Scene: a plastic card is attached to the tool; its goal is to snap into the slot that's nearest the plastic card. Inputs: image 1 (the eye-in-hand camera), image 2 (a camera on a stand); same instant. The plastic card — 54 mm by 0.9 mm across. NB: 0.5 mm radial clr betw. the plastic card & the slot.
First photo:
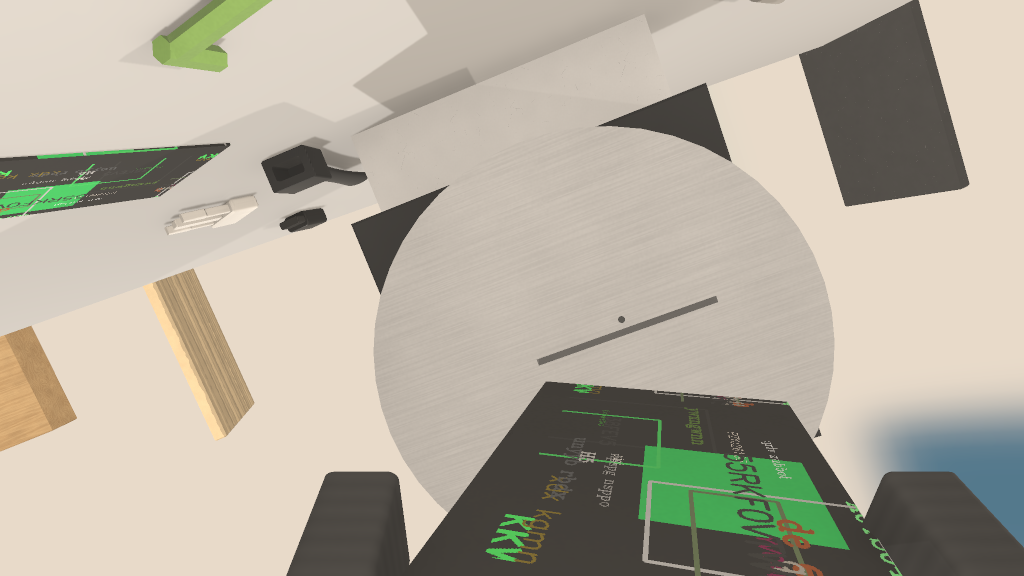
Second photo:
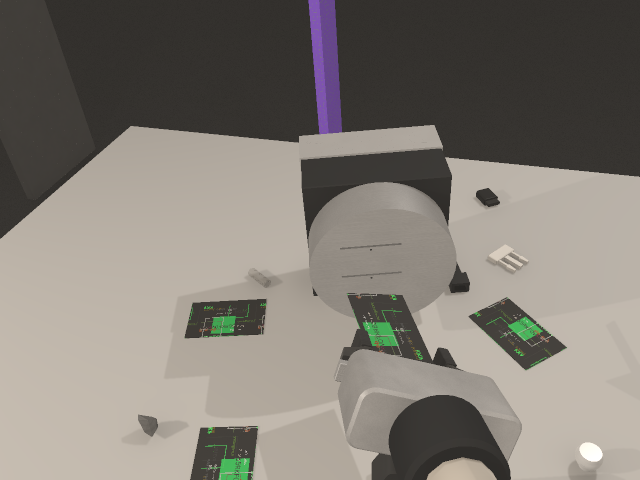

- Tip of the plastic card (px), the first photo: (659, 392)
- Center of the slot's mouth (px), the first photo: (625, 331)
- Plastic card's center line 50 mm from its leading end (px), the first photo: (655, 496)
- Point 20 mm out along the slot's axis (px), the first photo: (637, 348)
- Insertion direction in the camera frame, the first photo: [0.06, -0.14, 0.99]
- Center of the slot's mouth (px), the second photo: (371, 274)
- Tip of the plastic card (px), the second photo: (375, 294)
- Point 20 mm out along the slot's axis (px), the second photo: (373, 289)
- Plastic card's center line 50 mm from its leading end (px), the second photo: (393, 339)
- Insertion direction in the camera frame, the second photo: [-0.04, -0.61, 0.79]
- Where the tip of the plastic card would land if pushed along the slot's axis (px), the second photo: (370, 268)
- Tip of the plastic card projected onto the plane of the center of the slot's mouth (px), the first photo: (635, 354)
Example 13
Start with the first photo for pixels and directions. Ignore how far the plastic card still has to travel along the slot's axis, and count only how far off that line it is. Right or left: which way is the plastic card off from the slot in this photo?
It's off to the right.
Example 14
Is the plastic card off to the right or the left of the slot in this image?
The right
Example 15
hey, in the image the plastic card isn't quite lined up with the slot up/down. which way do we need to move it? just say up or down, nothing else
up
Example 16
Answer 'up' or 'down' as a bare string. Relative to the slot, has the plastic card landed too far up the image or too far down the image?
down
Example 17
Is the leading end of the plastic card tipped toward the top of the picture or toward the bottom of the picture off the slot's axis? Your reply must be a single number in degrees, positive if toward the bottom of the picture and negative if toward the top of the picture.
1.0
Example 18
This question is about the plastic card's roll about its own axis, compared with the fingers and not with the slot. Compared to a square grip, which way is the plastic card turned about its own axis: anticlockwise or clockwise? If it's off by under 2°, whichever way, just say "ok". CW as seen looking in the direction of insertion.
ok
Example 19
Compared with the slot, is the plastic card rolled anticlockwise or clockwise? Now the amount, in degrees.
Clockwise, 21.0°
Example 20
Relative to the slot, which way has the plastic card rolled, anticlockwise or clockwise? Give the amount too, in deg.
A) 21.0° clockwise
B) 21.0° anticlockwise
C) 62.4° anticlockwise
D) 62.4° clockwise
A
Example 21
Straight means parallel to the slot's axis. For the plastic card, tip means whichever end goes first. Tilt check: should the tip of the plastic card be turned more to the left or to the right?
left
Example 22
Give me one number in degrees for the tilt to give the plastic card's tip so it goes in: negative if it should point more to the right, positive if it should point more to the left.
+12.4°
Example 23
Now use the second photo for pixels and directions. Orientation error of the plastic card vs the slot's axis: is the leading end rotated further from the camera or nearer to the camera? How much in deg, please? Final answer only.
Nearer, 6.6°
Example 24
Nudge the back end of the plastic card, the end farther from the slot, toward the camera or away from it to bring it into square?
Toward the camera
